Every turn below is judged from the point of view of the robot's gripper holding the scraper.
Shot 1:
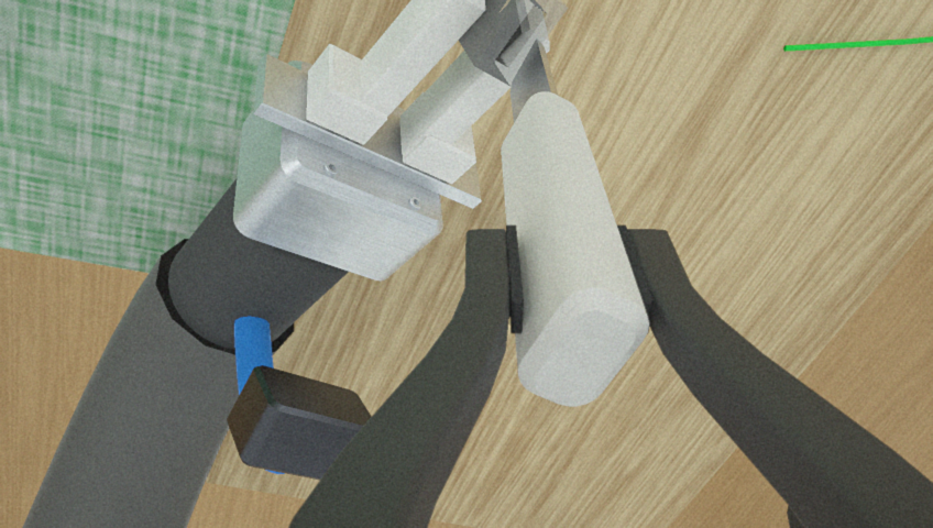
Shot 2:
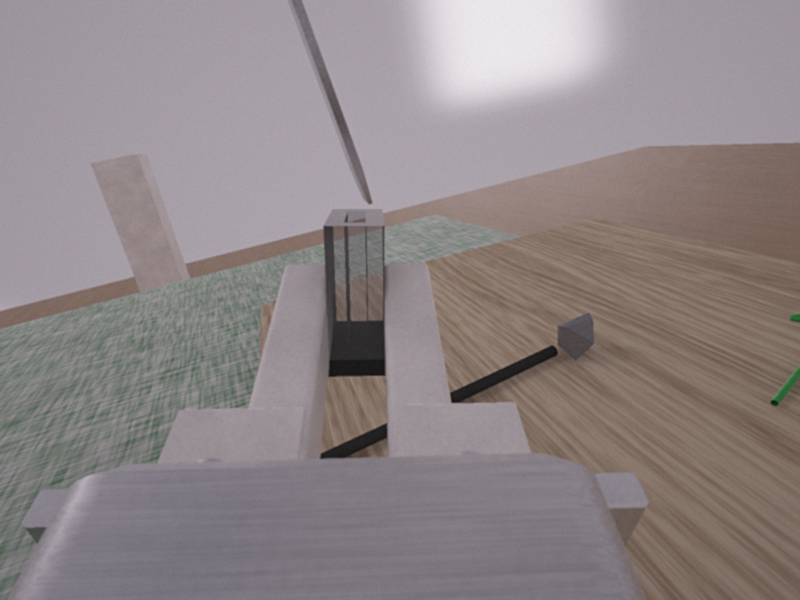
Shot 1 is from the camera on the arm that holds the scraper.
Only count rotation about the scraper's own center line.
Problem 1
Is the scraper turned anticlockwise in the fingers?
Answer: No
